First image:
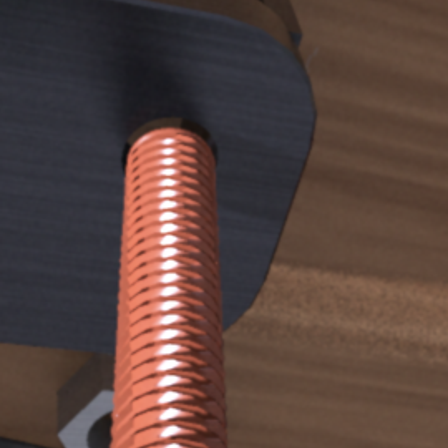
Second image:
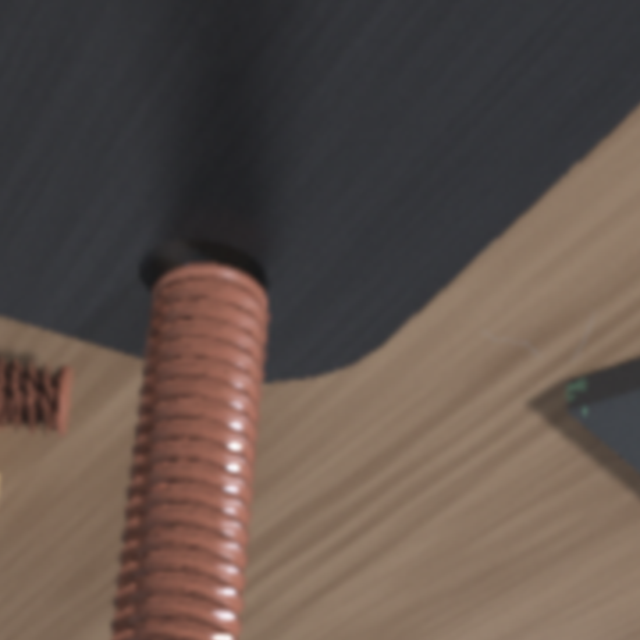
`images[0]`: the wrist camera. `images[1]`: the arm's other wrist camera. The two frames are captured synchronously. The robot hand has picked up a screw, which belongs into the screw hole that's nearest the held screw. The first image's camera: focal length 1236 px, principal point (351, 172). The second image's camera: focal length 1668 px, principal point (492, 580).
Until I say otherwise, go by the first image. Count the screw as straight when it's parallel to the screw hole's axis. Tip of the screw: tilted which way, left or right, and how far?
5° to the right

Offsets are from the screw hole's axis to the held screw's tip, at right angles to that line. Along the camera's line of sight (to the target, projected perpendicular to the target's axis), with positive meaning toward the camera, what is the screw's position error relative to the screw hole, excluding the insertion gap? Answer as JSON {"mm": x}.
{"mm": 1}

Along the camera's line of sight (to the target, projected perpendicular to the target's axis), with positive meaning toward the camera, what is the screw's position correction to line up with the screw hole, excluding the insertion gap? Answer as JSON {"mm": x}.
{"mm": -1}
